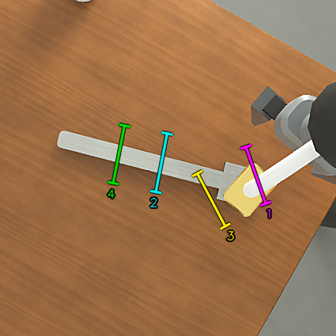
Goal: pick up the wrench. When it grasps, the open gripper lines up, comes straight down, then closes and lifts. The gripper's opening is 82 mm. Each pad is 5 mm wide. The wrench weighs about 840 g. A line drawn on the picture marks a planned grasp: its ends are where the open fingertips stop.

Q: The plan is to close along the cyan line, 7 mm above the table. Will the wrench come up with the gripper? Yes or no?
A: Yes
